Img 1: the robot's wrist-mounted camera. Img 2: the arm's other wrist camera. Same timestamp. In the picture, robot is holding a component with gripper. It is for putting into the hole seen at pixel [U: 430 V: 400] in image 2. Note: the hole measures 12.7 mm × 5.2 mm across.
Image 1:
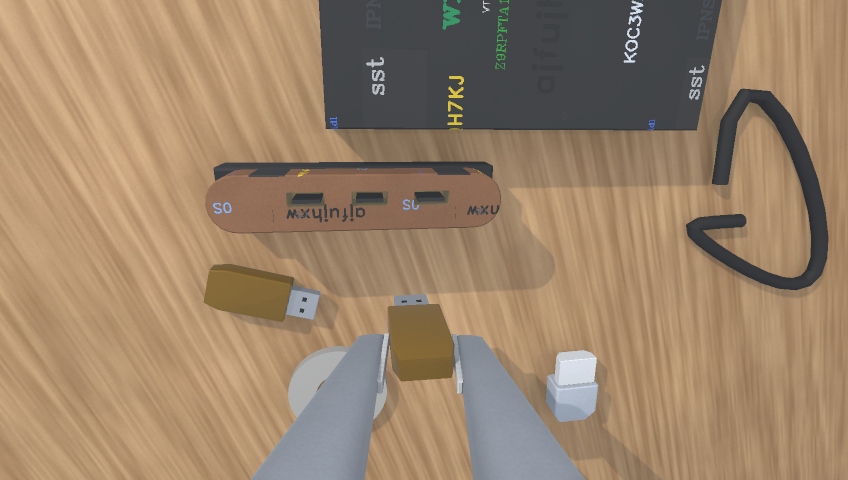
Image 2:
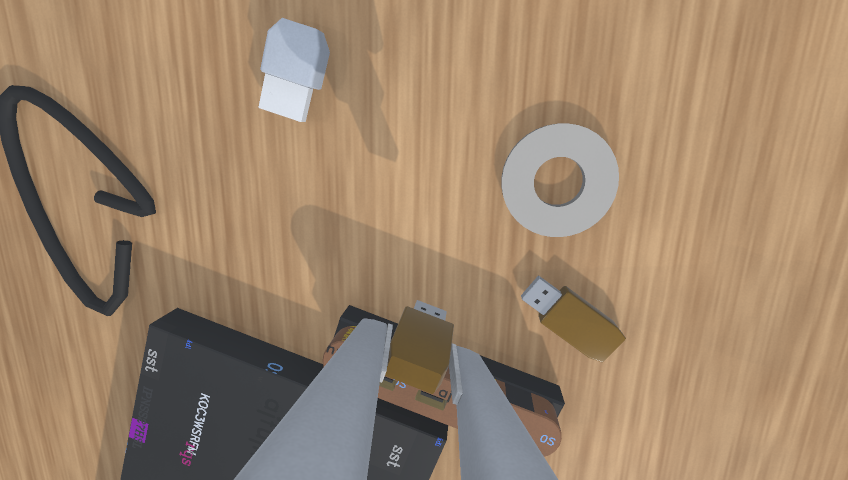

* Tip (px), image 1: (409, 300)
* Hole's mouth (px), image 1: (369, 198)
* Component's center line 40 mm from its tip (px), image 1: (424, 360)
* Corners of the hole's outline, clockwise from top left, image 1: (351, 191), (387, 191), (388, 205), (351, 206)
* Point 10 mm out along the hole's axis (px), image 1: (370, 205)
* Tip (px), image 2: (430, 310)
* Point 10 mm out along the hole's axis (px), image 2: (428, 415)
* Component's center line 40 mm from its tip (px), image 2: (414, 366)
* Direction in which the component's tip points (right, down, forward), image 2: [0.12, -0.25, 0.96]
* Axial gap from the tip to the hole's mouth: 2.9 mm
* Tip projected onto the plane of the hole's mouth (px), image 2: (430, 307)
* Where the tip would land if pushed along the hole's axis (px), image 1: (409, 296)
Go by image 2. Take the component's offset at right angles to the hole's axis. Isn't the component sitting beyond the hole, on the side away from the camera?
No
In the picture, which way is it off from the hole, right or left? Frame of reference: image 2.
left
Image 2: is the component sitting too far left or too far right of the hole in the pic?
too far left
